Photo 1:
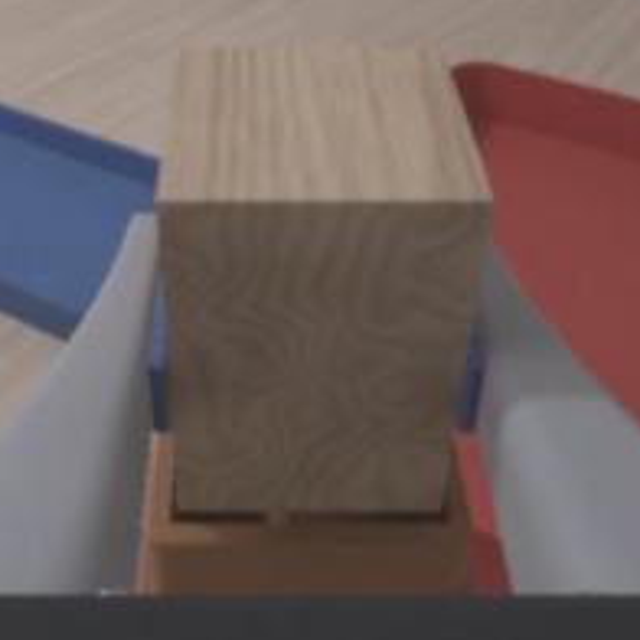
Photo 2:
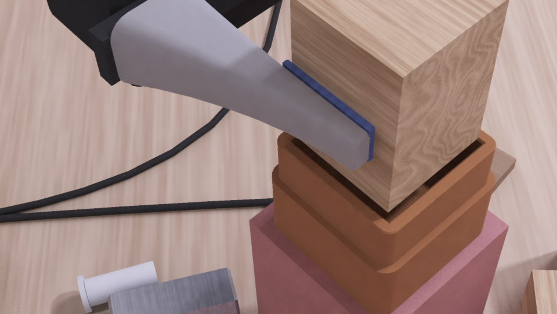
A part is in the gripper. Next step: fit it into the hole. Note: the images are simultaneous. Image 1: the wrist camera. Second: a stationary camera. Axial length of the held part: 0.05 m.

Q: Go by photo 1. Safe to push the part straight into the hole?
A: Yes. It's lined up and straight, so guide it straight in.
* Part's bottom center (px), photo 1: (303, 410)
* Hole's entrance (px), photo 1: (304, 416)
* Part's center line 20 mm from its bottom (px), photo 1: (308, 307)
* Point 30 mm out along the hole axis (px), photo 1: (311, 257)
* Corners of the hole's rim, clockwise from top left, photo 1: (189, 331), (411, 331), (447, 520), (173, 520)
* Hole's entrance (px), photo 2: (386, 141)
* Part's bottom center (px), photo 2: (385, 135)
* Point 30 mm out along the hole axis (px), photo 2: (393, 63)
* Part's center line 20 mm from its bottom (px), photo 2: (390, 85)
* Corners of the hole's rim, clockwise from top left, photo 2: (290, 139), (384, 70), (482, 142), (388, 221)
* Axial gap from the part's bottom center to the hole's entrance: 1.7 mm
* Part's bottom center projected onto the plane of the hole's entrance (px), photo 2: (385, 139)
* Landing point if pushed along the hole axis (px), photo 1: (303, 418)
